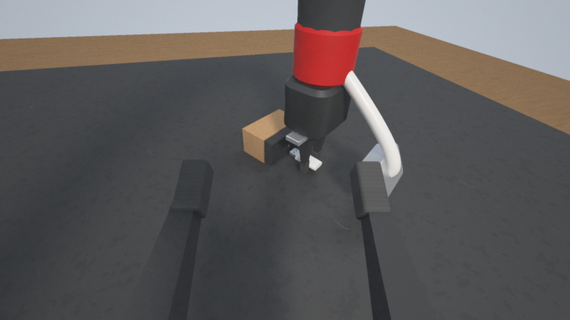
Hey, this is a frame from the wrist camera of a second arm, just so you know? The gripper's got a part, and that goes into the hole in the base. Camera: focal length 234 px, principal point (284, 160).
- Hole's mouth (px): (286, 147)
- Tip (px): (292, 150)
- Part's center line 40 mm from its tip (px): (315, 164)
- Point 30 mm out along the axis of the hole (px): (303, 156)
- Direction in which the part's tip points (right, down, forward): [-0.76, -0.47, 0.44]
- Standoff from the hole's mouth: 10.1 mm
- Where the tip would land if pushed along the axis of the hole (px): (286, 147)
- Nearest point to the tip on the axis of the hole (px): (292, 150)
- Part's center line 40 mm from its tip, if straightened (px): (315, 163)

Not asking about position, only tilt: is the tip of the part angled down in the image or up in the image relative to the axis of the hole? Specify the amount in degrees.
Up, 2°

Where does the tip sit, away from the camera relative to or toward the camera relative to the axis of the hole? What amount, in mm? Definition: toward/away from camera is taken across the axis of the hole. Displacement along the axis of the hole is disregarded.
Unclear from this view: probably between 6.0 mm toward and 7.0 mm away. A closer look or another angle would help.

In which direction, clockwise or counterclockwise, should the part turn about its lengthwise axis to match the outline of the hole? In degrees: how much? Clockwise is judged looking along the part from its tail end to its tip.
Can't tell exactly from this view: somewhere between 17° clockwise and 38° counterclockwise. I'd look again from closer, or from another side.
